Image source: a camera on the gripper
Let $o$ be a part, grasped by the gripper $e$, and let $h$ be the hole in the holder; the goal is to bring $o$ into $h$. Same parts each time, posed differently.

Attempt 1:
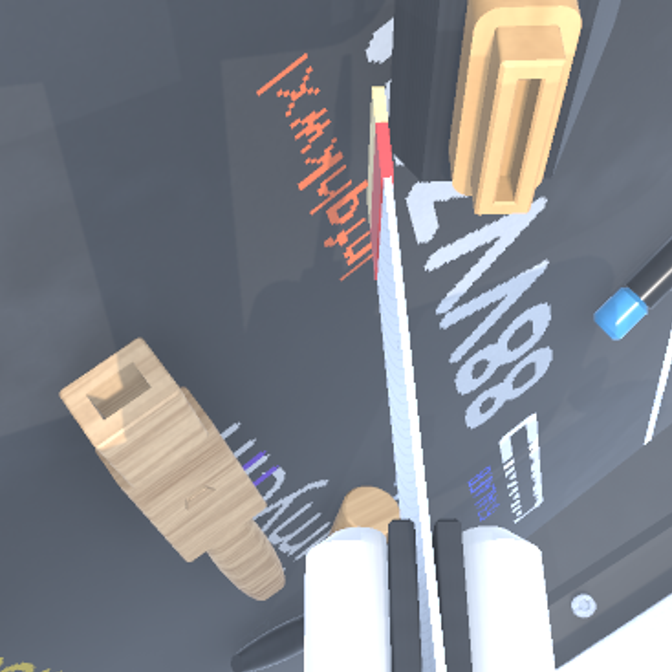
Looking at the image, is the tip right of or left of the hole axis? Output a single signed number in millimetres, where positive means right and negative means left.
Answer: -13.8

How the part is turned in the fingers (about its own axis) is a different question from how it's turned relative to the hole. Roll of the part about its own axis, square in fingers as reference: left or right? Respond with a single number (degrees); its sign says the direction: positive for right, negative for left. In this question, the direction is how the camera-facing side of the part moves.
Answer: 0

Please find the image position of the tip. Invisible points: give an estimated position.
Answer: (374, 147)

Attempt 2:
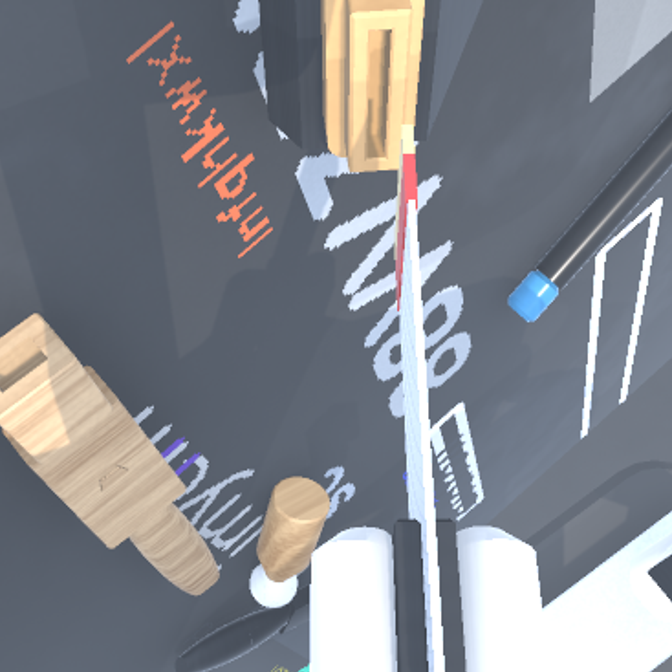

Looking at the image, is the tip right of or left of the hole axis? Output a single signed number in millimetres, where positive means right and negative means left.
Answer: 0.9

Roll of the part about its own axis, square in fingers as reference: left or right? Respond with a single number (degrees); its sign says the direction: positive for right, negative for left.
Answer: 0

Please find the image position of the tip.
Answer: (402, 186)

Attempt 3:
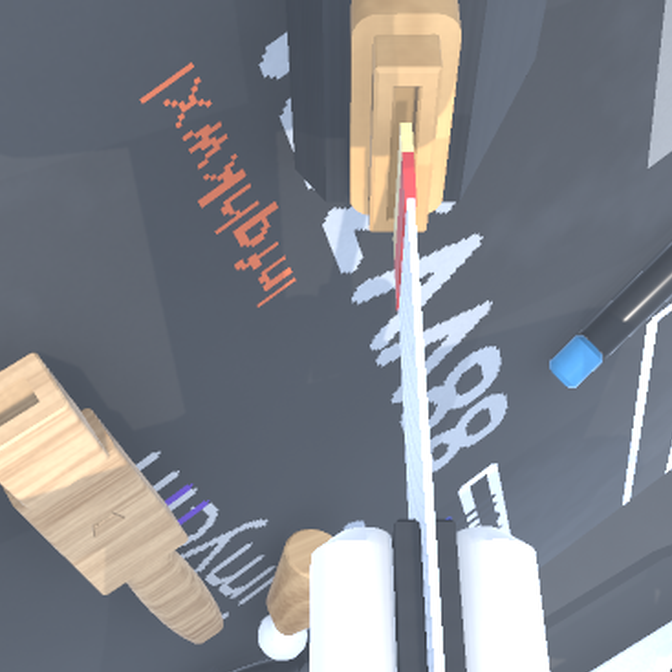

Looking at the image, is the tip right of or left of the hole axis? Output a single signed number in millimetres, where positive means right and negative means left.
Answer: -0.2

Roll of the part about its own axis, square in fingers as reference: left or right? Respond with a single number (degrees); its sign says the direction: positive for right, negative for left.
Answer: 0

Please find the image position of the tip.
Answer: (401, 184)

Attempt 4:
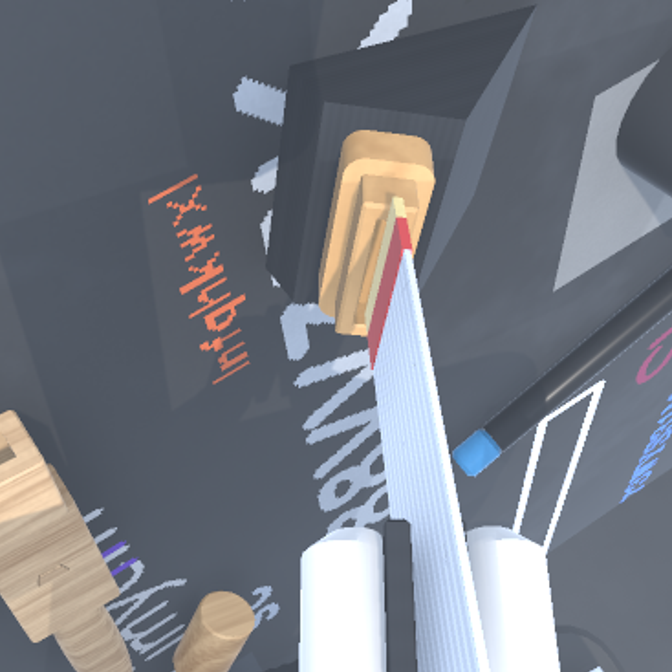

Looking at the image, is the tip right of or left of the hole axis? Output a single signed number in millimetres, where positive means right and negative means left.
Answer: 1.1

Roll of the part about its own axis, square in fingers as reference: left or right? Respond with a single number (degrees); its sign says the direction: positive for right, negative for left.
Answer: 10

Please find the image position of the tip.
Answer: (382, 259)

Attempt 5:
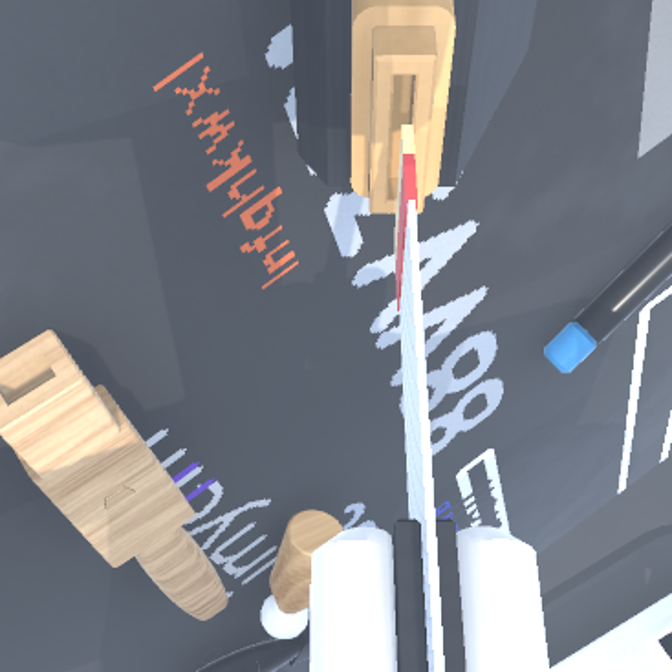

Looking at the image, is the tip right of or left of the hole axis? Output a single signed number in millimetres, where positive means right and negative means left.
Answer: 0.0

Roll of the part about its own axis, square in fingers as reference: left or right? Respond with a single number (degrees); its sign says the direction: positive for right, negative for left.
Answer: 0

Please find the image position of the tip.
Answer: (402, 186)

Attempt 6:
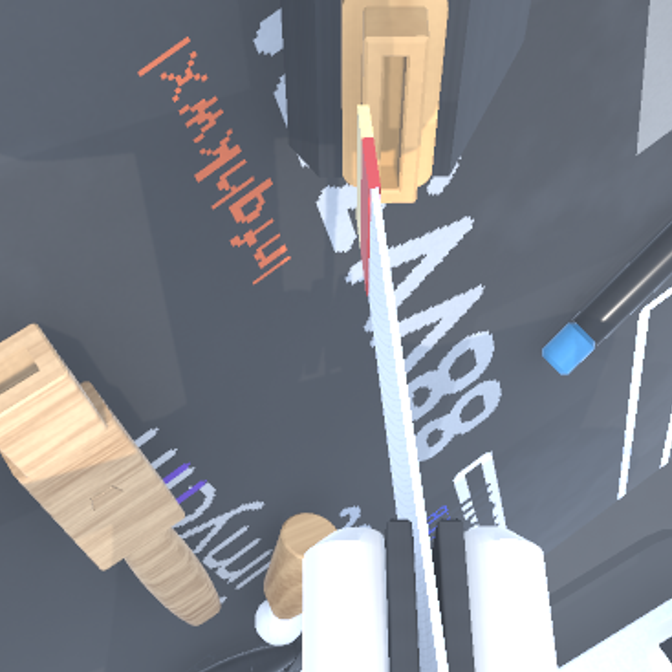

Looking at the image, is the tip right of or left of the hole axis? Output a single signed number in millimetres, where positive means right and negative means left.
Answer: -3.1

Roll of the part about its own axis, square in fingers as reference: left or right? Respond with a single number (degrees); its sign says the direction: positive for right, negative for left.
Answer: -1

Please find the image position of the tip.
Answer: (362, 166)

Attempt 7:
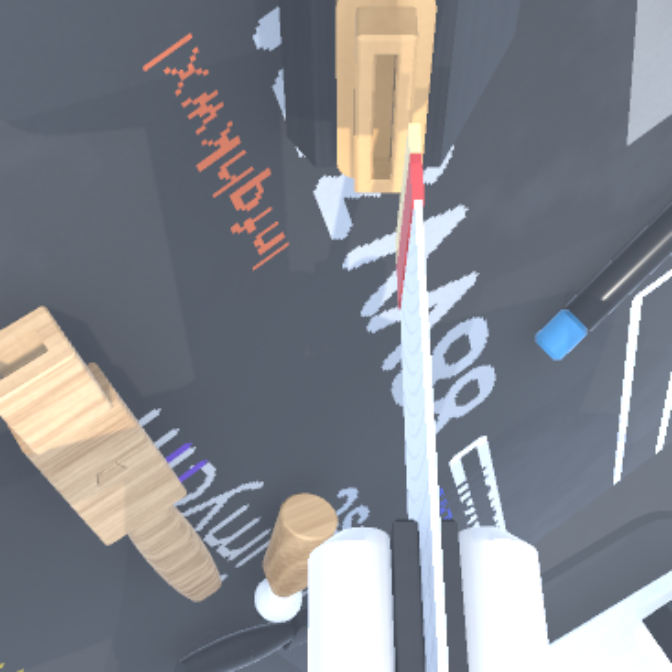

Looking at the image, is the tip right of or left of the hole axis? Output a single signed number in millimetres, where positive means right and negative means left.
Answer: 2.2

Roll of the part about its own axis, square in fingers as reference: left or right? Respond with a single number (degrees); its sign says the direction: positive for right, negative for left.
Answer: 2

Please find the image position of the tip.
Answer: (406, 185)

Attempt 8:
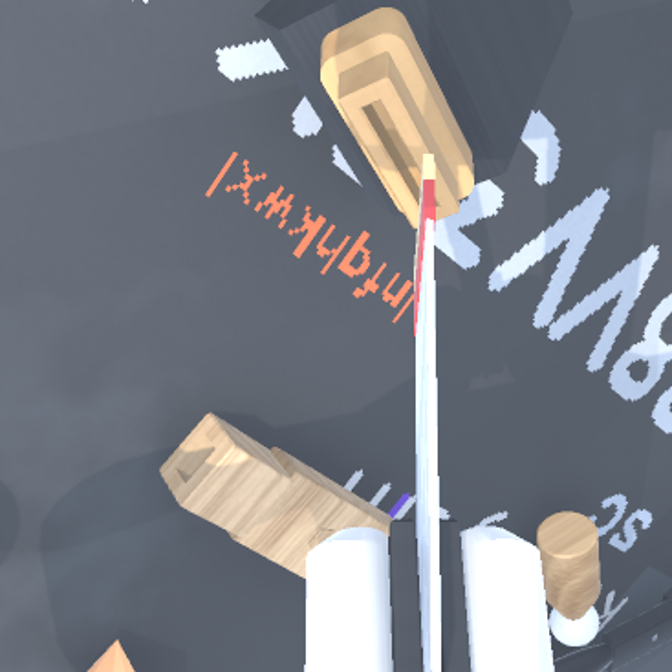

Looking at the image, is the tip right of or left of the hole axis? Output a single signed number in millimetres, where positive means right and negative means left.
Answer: 2.1

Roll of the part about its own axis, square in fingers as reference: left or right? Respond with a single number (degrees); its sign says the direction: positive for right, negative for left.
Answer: 0

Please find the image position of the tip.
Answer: (423, 216)
